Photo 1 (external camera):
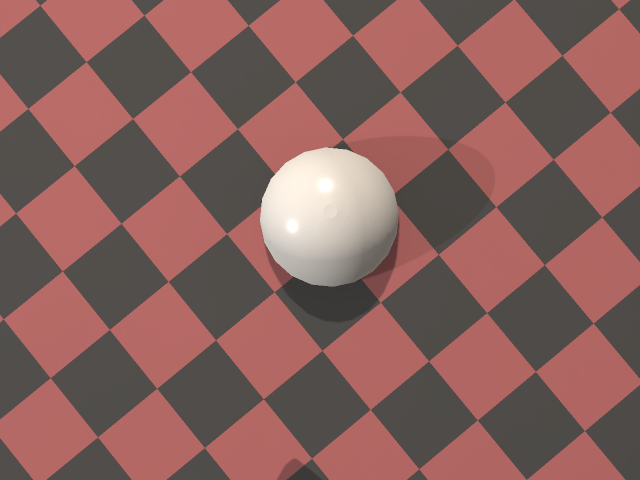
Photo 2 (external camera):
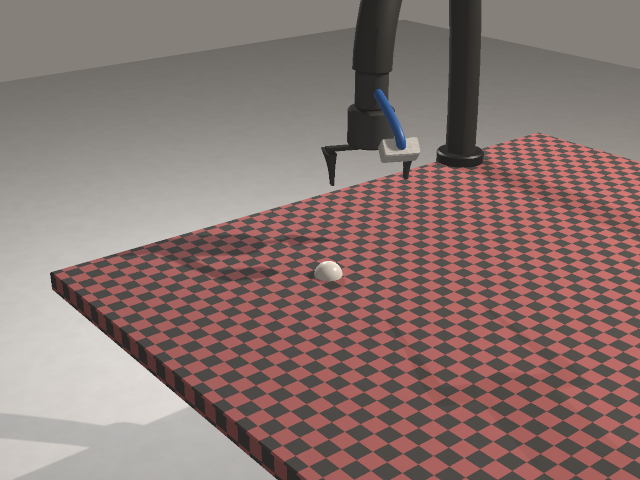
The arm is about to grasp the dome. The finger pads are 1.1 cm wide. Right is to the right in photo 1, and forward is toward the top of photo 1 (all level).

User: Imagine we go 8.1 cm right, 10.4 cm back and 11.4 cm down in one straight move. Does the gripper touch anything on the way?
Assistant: Yes.
